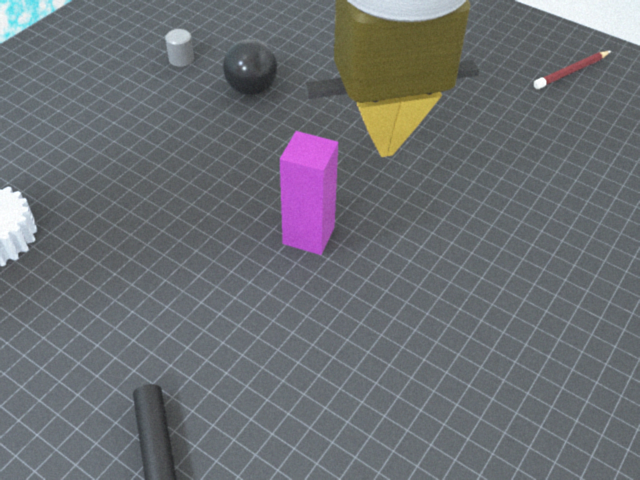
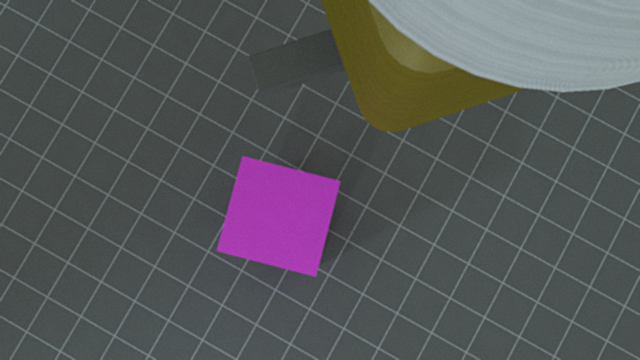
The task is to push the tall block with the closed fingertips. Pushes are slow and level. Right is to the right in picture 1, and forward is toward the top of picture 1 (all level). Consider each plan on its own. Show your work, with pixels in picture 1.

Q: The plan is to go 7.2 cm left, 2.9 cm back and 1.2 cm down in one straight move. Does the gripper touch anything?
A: Path of the gripper's tip: (384, 152) to (279, 193)
Height above the table: 3.4 cm to 2.2 cm
After 3.4 cm, a finger hits the tall block at (312, 135).
Answer: Yes.

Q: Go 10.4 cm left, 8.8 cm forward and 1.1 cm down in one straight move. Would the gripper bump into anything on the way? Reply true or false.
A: Path of the gripper's tip: (384, 152) to (242, 82)
Height above the table: 3.4 cm to 2.3 cm
After 12.9 cm, a finger hits the ball at (252, 75).
Answer: true
